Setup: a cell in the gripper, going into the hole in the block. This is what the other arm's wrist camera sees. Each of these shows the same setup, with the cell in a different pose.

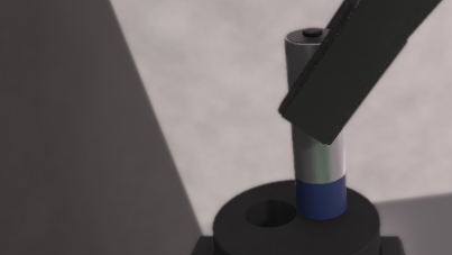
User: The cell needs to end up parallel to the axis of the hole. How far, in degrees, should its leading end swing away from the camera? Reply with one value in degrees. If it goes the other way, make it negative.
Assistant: +1
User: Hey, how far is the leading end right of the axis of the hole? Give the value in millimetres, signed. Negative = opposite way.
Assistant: +14.7
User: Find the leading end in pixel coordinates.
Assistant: (322, 207)
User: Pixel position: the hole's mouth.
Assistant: (270, 213)

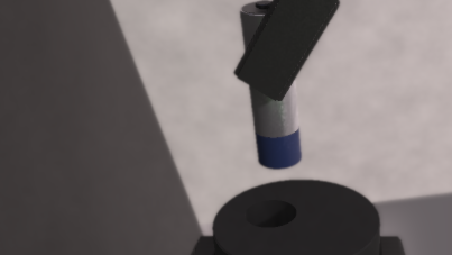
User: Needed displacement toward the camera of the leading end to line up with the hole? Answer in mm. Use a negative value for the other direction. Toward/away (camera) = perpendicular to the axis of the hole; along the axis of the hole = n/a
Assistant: +32.1
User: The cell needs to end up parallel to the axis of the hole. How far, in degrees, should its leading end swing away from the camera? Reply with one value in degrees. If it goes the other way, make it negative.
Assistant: -1
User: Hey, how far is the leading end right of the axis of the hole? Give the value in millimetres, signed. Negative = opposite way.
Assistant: +3.8
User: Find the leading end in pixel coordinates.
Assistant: (280, 159)
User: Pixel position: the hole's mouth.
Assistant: (270, 213)

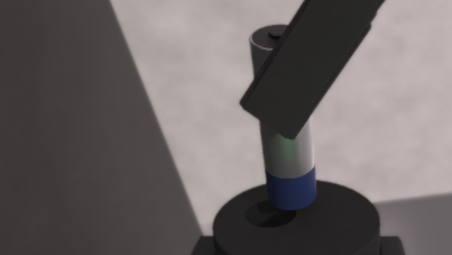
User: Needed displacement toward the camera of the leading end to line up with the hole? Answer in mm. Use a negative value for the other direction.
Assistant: +5.1
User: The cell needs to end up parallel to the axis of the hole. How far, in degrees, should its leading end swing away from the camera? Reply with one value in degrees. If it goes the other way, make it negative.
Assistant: -8
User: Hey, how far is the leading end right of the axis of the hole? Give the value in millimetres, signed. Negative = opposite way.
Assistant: +6.5
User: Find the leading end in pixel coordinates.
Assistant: (292, 195)
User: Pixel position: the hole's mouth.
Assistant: (270, 213)

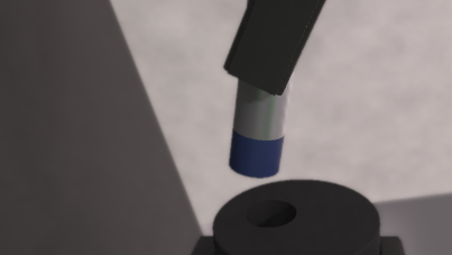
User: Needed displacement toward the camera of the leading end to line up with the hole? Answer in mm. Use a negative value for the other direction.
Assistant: +5.5
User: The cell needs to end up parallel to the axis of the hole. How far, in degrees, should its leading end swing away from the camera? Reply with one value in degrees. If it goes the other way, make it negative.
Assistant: +2
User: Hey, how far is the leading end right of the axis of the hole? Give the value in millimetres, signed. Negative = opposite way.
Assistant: -3.8
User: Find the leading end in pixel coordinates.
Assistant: (253, 167)
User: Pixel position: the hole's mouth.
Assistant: (270, 213)

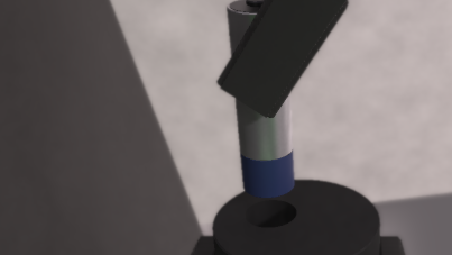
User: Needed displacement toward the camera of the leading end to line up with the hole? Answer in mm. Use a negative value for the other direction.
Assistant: 0.0
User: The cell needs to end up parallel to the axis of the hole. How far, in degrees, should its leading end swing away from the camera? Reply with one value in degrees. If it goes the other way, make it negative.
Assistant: 0
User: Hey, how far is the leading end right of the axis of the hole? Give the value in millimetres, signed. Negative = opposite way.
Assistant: 0.0
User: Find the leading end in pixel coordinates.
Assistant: (268, 185)
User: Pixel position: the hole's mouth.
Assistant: (270, 213)

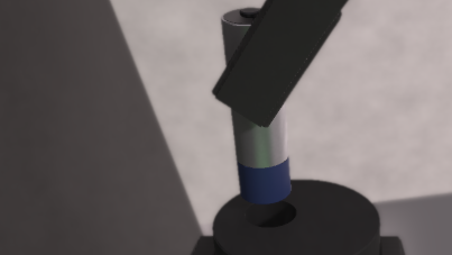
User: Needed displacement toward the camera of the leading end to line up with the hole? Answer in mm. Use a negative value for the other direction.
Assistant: +1.2
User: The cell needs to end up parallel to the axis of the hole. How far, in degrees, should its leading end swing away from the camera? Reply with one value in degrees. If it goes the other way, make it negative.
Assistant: -1
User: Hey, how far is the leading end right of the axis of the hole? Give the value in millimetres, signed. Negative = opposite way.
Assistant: -1.0
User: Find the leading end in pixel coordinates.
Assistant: (265, 191)
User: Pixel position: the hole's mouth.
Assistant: (270, 213)

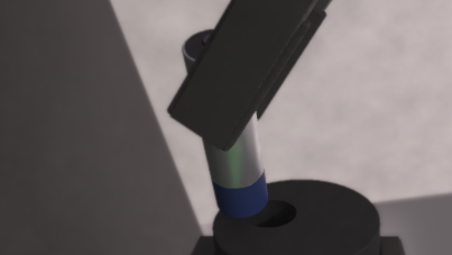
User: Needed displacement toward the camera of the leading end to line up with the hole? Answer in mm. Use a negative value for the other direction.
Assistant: -1.5
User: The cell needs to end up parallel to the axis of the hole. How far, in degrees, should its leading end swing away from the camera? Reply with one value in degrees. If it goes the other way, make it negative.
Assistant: -15
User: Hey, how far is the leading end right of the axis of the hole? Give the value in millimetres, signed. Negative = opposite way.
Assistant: -7.5
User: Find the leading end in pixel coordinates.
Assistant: (242, 199)
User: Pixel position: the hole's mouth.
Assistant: (270, 213)

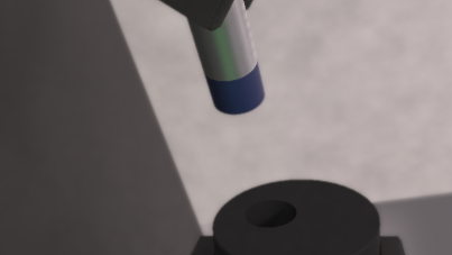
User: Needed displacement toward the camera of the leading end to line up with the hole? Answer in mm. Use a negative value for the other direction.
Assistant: +10.6
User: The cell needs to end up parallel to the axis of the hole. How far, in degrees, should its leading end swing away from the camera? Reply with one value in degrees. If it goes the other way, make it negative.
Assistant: -16
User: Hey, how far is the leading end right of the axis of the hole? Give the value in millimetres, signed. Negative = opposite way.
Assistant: -6.2
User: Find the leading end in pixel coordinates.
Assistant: (239, 98)
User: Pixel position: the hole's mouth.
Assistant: (270, 213)
